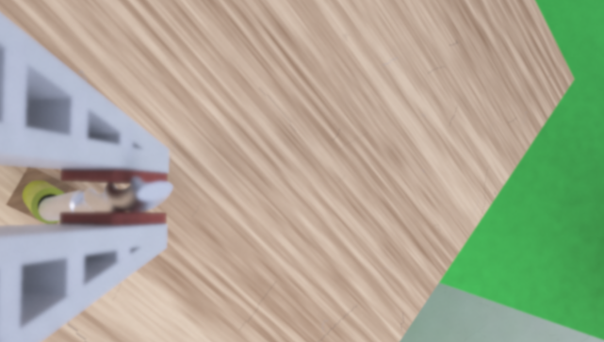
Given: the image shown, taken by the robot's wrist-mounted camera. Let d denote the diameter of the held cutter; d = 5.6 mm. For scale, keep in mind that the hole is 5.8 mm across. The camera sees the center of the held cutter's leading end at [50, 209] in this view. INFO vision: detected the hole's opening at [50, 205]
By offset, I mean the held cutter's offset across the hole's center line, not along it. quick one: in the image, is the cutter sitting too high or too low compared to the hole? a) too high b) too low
b
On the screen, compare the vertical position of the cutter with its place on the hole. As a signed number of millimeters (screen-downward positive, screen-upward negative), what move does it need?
-0.7 mm
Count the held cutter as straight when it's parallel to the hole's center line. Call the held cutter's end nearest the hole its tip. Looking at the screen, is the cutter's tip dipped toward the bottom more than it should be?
Yes
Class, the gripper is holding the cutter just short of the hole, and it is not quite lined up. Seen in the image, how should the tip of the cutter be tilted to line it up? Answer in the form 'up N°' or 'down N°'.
up 7°
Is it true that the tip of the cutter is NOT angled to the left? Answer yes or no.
no
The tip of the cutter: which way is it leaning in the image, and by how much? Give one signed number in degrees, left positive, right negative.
6°
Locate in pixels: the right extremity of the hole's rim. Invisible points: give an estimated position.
[63, 205]
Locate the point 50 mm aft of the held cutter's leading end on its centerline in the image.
[110, 198]
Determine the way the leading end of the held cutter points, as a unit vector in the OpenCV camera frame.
[-0.54, 0.06, 0.84]
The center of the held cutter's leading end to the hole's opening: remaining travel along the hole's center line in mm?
Can't tell exactly when looking along the axis: about 0 to 11 mm. A look from the side would settle it.
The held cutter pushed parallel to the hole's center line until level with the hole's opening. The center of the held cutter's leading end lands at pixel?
[49, 208]
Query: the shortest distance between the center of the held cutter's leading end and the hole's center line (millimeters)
0.7 mm
